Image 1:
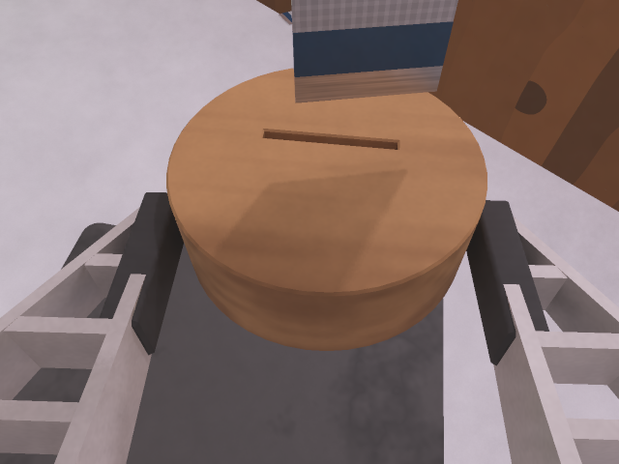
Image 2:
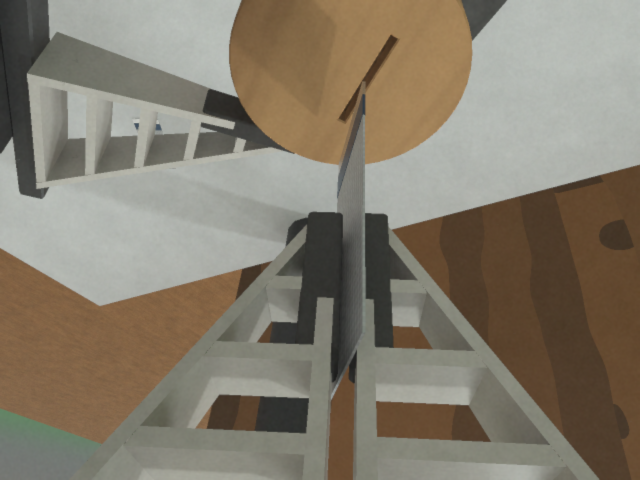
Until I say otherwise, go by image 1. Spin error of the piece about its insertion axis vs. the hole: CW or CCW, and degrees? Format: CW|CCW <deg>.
CCW 15
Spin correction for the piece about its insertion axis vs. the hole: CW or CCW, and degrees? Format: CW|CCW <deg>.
CW 15
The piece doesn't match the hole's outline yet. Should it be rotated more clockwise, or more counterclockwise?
It should be rotated more clockwise.
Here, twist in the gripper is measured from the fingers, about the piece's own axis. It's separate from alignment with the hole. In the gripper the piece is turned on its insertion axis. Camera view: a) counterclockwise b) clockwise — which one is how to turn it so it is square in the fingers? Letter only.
a
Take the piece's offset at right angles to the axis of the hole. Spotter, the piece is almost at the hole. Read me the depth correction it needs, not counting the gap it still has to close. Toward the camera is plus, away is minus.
-0.8 mm
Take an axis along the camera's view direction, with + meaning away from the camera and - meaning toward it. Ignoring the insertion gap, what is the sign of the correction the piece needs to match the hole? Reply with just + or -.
+
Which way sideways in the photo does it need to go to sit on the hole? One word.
left
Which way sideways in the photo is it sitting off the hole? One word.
right
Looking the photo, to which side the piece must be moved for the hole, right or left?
Left
